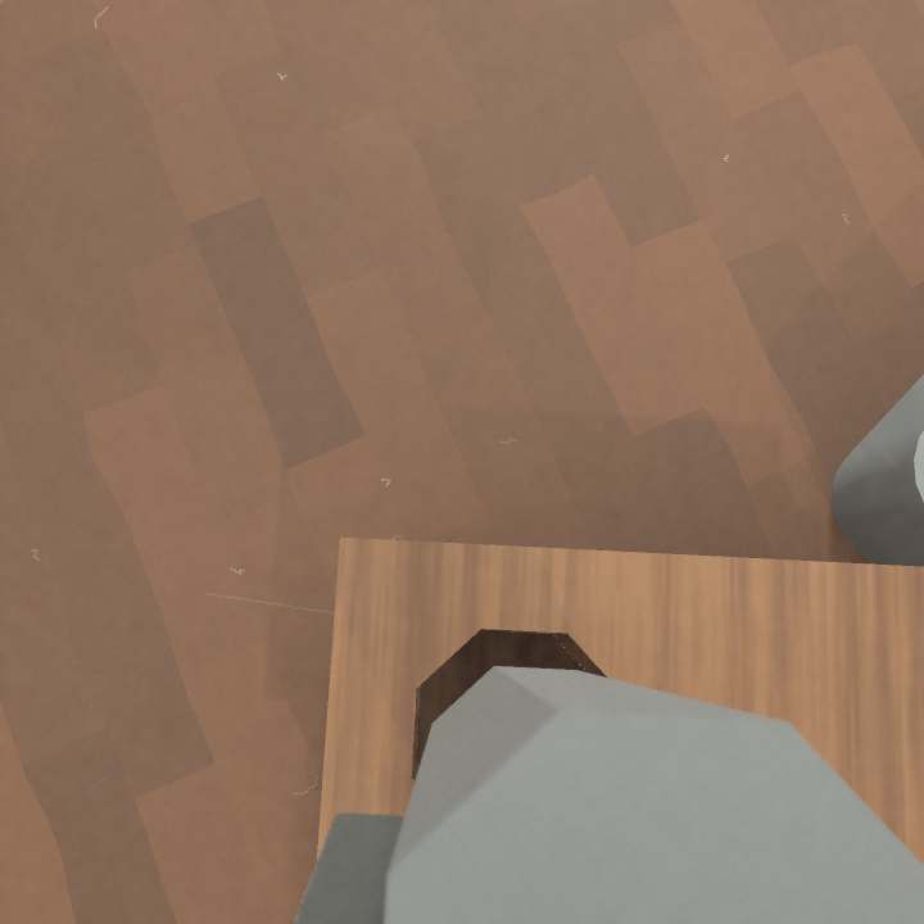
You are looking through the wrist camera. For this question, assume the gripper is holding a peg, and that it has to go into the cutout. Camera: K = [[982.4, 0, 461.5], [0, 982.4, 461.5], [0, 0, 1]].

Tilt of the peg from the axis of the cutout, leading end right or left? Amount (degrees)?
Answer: 0°
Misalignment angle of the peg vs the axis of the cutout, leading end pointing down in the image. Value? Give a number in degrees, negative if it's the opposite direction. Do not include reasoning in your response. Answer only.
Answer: 0
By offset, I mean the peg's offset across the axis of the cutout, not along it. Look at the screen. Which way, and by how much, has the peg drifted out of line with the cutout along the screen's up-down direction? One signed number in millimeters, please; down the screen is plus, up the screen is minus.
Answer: +4.0 mm
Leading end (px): [531, 771]
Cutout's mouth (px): [520, 738]
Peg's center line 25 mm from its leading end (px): [544, 794]
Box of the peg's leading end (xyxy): [428, 666, 633, 880]
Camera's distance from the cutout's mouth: 18.5 cm
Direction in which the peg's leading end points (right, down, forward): [-0.01, 0.18, 0.98]
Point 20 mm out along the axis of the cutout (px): [529, 750]
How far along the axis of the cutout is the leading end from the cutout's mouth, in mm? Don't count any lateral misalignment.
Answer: Hard to tell when looking along the axis: probably 1 to 21 mm. A look from the side would settle it.
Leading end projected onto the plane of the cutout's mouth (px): [525, 761]
